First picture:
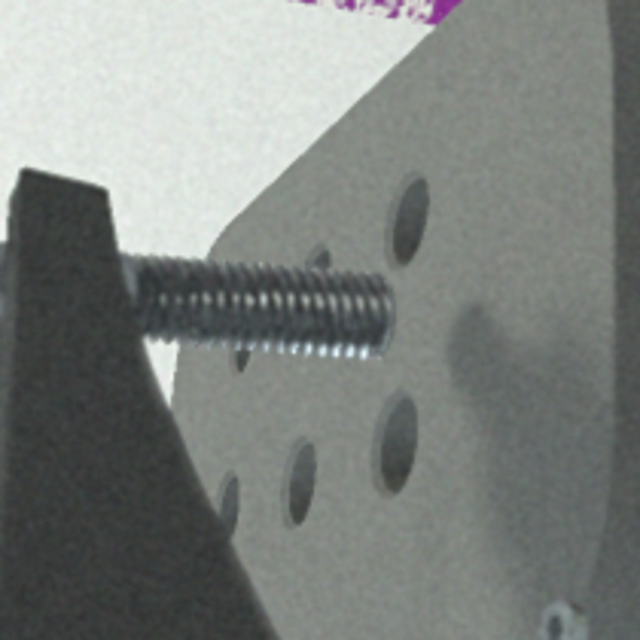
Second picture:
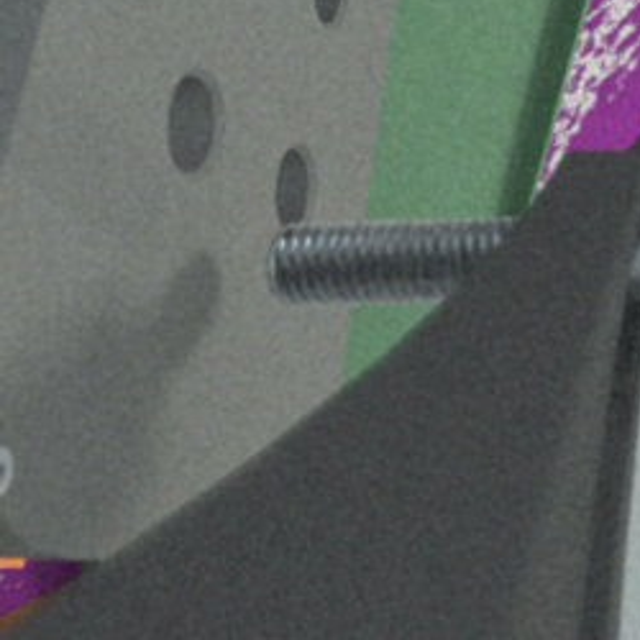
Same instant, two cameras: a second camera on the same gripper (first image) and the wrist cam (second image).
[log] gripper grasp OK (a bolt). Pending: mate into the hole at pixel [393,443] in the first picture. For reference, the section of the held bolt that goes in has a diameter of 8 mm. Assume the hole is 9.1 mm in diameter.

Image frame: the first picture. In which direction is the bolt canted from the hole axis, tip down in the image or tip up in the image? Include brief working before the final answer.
Tip at x=378, y=316
20 mm back along its center line: x=164, y=299
If it were straight, that would be at x=164, y=270
The difference has a component of 28.2 px down in the image
At about 11.43 px/mm, that's 28.2 / 11.43 = 2.5 mm
Its rear end leans asin(2.5 / 20) = 7° that way, so its tip points up in the image
Answer: Up

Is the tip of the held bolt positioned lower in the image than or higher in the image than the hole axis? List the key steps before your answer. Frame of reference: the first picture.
Tip at x=378, y=316, hole at x=393, y=443
Gap along the axis ≈ 7.1 mm
Pushed straight in, it lands at x=452, y=331
Its miss has a component of 121.4 px up in the image
Scale that way ≈ 10.85 px/mm
Offset = 121.4 / 10.85 = 11.2 mm
Answer: Higher

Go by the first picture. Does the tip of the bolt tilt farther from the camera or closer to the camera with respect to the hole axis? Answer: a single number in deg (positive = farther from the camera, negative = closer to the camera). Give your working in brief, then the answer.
If it were straight, the bolt would be seen about 68° from end-on
It's seen about 65° from end-on
Its rear end leans 68 - 65 = 3° closer to the camera, so its tip points farther from the camera
Answer: 3

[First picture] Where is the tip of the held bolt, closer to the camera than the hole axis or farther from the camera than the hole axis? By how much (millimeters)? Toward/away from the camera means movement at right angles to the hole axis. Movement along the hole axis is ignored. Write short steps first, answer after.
The first picture: tip at x=378, y=316, hole at x=393, y=443
The second picture: tip at x=289, y=264, hole at x=198, y=124
Let g be the gap along the axis, d the offset away from the first picture's camera, and s the offset downward in the first picture
s ≈ -11.2 mm
In the first picture it looks 3.0 mm out along the axis: 0.92 g + 0.39 d + 0.02 s = 3.0
In the second picture it looks 13.4 mm across the axis (down is positive): -0.81 d - 0.58 s = 13.4
Solving: g = 7.1 mm, d = -8.5 mm
Answer: Closer, 8.5 mm

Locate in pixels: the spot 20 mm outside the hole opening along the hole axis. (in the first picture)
x=192, y=403

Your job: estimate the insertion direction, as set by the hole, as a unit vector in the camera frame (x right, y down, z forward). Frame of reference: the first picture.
[0.97, 0.21, 0.12]

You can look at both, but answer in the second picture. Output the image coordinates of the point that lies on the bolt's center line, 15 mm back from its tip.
x=436, y=261

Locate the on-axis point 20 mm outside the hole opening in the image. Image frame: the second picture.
x=410, y=122

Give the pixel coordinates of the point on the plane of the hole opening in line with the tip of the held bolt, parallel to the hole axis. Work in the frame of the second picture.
x=216, y=264

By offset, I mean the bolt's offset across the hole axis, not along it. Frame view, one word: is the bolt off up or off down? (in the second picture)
down
